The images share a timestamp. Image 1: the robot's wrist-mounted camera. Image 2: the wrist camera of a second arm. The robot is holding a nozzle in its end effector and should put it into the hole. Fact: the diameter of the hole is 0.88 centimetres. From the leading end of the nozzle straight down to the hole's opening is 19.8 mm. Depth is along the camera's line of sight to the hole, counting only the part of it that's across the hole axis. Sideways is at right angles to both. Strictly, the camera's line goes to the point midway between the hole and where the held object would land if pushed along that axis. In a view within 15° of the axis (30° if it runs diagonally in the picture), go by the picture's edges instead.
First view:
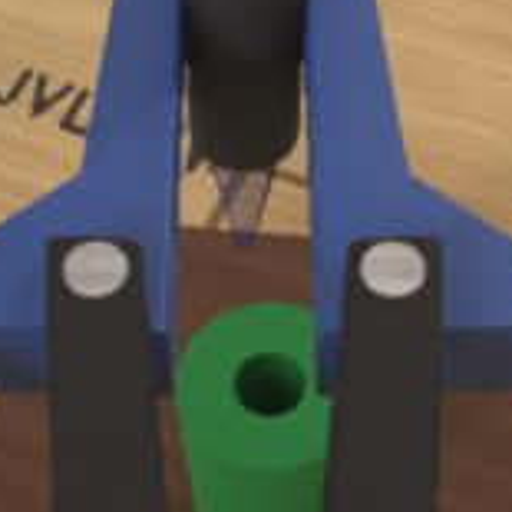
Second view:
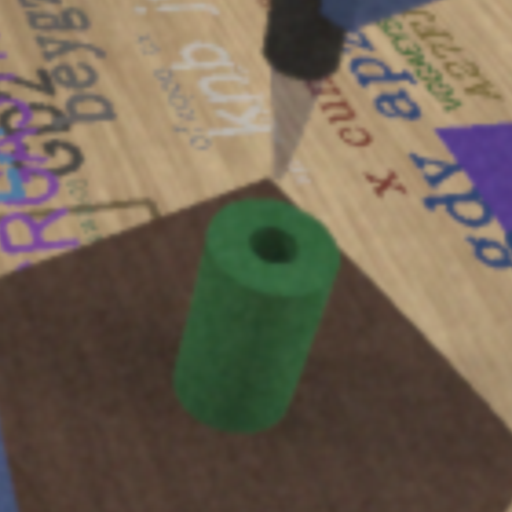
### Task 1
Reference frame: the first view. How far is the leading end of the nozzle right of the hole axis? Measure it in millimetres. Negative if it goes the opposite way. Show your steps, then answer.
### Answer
Tip at [244, 245], hole at [269, 384]
Gap along the axis ≈ 19.8 mm
Pushed straight in, it lands at [249, 329]
Its miss has a component of 16.8 px left
Scale that way ≈ 8.31 px/mm
Offset = 16.8 / 8.31 = 2.0 mm
Answer: -2.0

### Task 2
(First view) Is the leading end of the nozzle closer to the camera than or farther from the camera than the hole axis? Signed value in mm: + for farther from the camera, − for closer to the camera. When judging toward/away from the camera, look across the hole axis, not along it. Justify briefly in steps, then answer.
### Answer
The first view: tip at [244, 245], hole at [269, 384]
The second view: tip at [277, 177], hole at [274, 245]
Let g be the gap along the axis, d the offset away from the first view's camera, and s the offset to the right in the first view
s ≈ -2.0 mm
In the first view it looks 15.5 mm out along the axis: 0.44 g + 0.9 d + 0.01 s = 15.5
In the second view it looks 9.7 mm out along the axis: 0.75 g - 0.57 d + 0.34 s = 9.7
Solving: g = 19.6 mm, d = 7.6 mm
Answer: 7.6

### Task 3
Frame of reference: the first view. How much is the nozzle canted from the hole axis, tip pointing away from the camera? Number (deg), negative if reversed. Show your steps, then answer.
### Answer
If it were straight, the nozzle would be seen about 32° from end-on
It's seen about 33° from end-on
Its top leans 33 - 32 = 1° farther from the camera, so its tip points closer to the camera
Answer: -1

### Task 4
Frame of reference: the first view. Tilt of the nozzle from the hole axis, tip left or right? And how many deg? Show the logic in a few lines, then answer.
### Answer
Tip at [244, 245]
30 mm back along its center line: [244, 70]
If it were straight, that would be at [233, 75]
The difference has a component of 11.2 px right
At about 10.66 px/mm, that's 11.2 / 10.66 = 1.1 mm
Its top leans asin(1.1 / 30) = 2° that way, so its tip points left
Answer: 2° left
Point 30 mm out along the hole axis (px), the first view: [264, 254]
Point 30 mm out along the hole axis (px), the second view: [313, 97]
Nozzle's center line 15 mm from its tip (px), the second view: [294, 94]
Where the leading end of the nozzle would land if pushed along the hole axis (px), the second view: [252, 271]

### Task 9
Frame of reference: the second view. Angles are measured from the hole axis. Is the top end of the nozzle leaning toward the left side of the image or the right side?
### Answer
Left side

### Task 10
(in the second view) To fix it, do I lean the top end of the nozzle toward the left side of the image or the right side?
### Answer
Right side
